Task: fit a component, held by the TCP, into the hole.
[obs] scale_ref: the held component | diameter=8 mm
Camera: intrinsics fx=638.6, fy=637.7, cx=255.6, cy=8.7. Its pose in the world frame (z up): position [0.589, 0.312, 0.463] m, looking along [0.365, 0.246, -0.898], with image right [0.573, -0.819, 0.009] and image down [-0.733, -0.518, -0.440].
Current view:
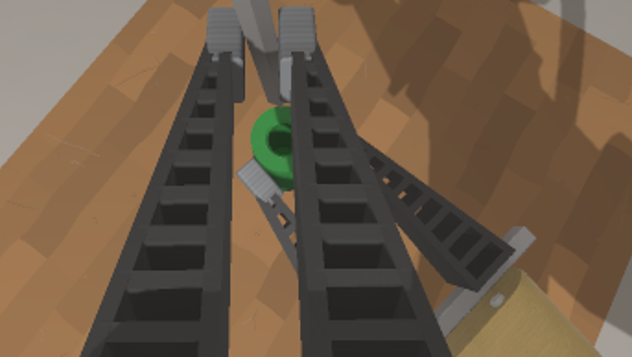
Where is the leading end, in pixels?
(281, 106)
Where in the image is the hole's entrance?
(283, 138)
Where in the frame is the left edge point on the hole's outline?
(268, 138)
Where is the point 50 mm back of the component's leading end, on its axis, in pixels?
(268, 62)
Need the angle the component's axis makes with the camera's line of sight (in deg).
14°
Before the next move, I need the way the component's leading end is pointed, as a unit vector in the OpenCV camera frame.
[0.10, 0.37, 0.92]
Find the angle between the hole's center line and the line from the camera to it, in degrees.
12°
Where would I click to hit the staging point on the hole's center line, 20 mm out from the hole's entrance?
(283, 125)
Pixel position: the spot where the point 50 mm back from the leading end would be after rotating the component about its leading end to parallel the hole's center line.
(280, 56)
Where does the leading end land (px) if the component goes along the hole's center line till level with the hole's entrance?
(281, 118)
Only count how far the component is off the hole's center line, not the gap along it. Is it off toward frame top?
Yes
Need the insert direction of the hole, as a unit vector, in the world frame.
[0.06, -0.02, -1.00]
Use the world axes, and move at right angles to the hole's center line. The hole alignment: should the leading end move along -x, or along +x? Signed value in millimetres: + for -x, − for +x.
5
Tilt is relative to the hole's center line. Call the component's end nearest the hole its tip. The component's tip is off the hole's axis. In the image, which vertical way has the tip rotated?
Up
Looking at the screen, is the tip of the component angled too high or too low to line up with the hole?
Too high
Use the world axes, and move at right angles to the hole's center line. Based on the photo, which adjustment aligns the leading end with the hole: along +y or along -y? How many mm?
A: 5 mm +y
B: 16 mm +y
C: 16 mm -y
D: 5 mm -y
D
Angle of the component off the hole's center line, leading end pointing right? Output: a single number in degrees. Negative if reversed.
4
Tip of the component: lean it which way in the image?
Left
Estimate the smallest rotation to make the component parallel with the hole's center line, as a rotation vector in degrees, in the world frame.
[2, 3, 0]
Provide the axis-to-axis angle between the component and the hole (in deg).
4°
